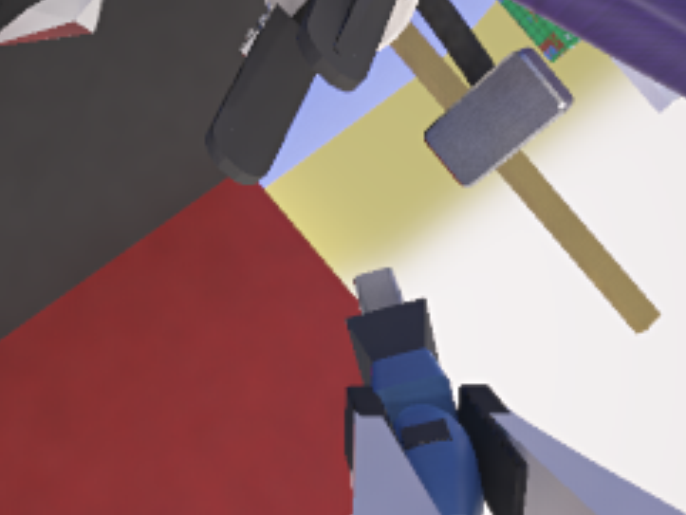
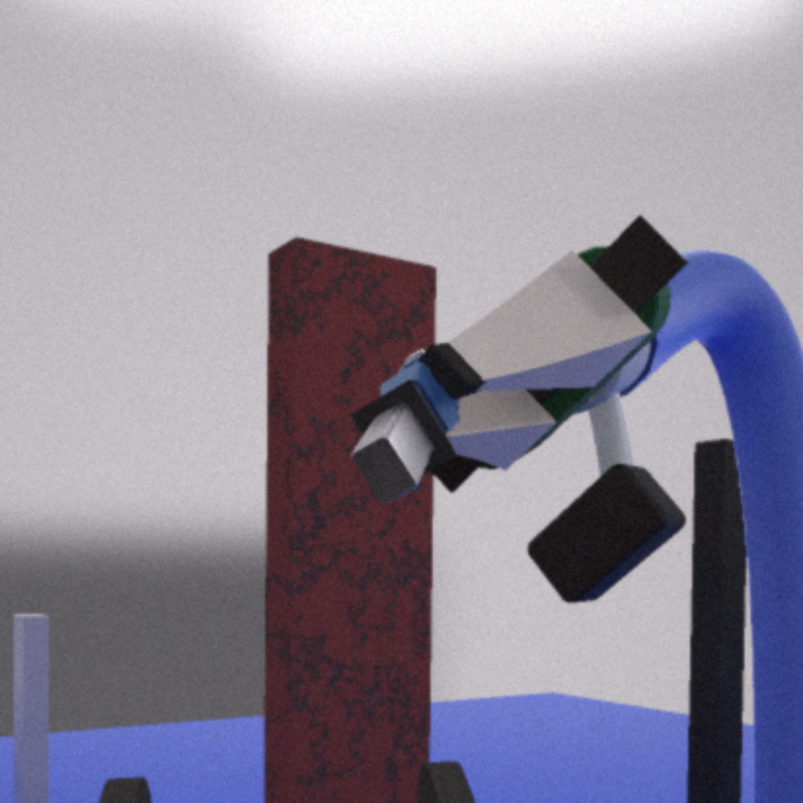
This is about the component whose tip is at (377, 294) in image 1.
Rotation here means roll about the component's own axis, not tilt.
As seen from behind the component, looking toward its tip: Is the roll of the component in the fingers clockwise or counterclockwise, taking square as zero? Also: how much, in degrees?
Counterclockwise, 16.5°
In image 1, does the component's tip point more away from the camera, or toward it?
Away
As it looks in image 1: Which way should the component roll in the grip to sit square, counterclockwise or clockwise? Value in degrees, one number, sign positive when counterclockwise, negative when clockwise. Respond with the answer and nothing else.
-16.5
